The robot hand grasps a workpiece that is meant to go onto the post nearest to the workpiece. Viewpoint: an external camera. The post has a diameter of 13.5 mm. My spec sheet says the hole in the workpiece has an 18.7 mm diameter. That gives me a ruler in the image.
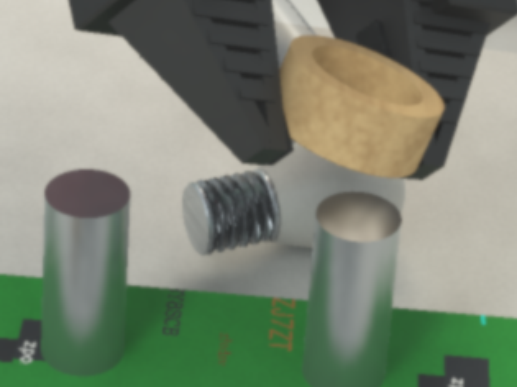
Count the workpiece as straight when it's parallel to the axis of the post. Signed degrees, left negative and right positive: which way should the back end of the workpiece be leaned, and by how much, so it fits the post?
-18°
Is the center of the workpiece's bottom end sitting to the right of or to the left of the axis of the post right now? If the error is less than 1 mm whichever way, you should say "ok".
left
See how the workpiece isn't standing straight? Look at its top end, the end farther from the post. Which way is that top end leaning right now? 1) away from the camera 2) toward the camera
1
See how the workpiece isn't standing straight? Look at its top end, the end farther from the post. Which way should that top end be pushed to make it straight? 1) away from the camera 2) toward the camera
2
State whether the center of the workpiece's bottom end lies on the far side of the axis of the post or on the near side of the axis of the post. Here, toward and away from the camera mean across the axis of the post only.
far side
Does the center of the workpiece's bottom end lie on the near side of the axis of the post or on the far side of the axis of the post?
far side
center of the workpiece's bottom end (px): (340, 135)
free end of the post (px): (358, 216)
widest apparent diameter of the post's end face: 86 px
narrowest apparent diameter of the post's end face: 49 px
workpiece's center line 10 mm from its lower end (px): (365, 80)
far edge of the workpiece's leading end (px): (338, 106)
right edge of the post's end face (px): (401, 220)
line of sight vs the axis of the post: 55 degrees
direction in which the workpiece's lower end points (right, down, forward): [-0.38, 0.89, 0.26]
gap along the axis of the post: 11 mm
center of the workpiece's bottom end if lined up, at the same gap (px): (364, 157)
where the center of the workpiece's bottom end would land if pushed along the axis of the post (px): (335, 193)
